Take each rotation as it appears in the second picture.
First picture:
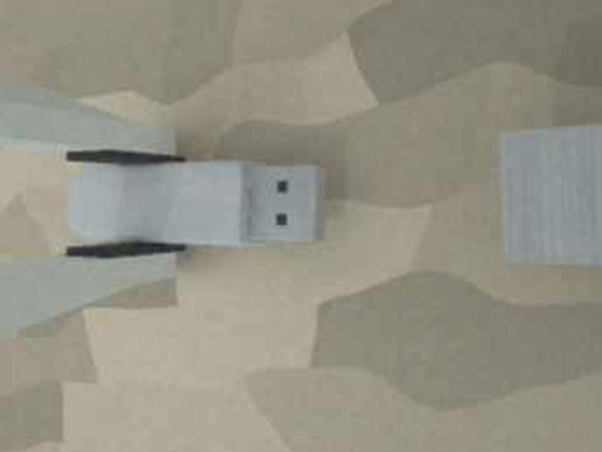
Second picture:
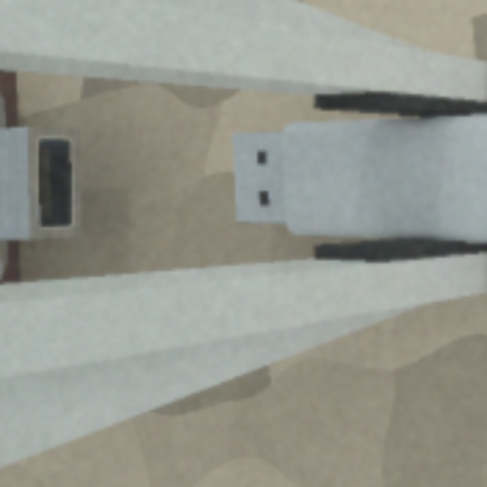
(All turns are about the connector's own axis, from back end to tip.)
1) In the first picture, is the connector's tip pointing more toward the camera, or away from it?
toward
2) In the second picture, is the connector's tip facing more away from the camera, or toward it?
away
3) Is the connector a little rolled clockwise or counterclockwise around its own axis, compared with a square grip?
counterclockwise
